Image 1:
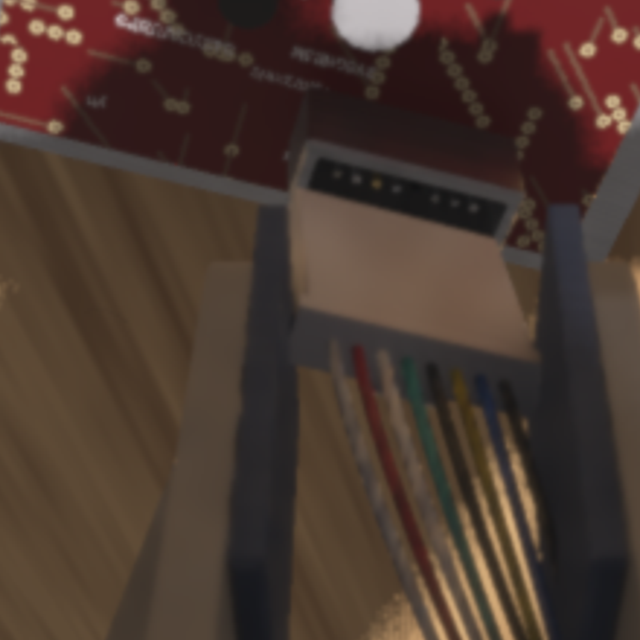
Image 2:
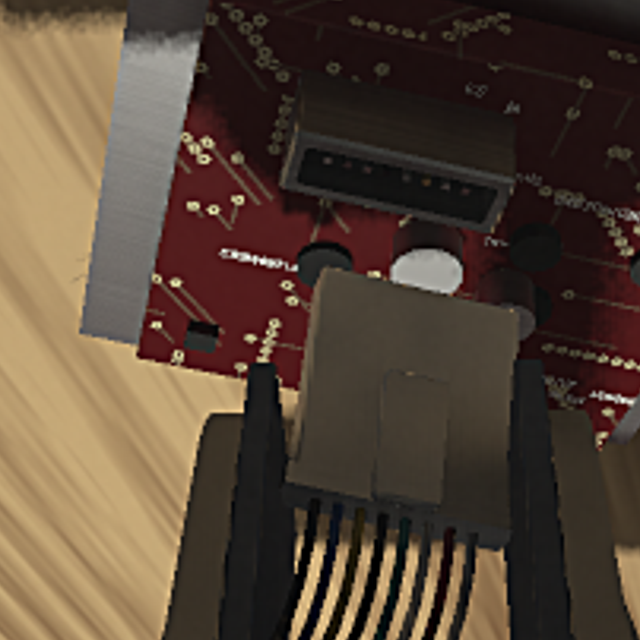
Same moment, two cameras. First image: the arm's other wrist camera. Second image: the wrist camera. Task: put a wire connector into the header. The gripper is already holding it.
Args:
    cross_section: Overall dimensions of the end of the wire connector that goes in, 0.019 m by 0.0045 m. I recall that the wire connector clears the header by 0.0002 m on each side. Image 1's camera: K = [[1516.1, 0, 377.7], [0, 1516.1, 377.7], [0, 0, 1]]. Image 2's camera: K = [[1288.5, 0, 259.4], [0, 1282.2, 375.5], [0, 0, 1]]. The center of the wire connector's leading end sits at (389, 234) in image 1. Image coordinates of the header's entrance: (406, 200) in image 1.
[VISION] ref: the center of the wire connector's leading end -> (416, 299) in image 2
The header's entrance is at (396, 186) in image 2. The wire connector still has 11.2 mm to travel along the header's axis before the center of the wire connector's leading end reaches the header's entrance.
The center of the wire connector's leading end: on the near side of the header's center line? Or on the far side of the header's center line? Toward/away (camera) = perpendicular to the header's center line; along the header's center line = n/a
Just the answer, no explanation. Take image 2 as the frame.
Far side

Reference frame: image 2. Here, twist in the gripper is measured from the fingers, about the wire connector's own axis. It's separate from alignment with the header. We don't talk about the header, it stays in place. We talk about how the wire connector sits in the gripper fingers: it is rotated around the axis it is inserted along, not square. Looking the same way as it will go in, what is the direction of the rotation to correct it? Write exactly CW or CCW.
CCW

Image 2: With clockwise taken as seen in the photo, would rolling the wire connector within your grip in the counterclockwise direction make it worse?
No

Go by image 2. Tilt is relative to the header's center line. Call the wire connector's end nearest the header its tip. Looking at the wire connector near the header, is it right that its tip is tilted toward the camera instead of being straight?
Yes

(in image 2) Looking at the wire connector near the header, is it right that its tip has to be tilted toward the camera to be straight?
No

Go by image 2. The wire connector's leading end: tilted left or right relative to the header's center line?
Right

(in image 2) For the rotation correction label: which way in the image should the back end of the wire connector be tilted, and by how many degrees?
Right, 3.5°

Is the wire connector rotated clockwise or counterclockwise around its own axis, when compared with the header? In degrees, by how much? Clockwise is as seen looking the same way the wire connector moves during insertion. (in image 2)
1.3° clockwise

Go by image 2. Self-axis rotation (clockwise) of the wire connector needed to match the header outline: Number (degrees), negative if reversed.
-1.3
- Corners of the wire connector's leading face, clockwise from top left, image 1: (294, 185), (497, 238), (480, 281), (280, 230)
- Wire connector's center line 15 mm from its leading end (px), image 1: (408, 316)
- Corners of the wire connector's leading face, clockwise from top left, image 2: (324, 263), (520, 309), (503, 333), (313, 288)
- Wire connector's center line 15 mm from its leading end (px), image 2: (402, 439)
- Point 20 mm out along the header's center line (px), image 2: (391, 337)
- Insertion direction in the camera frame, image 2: [0.09, -0.76, 0.64]
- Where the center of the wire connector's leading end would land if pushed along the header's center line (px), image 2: (417, 217)
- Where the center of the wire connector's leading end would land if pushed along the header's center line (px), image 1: (386, 163)

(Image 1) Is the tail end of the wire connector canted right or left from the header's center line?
Right

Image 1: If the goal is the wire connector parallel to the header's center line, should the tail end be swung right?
No
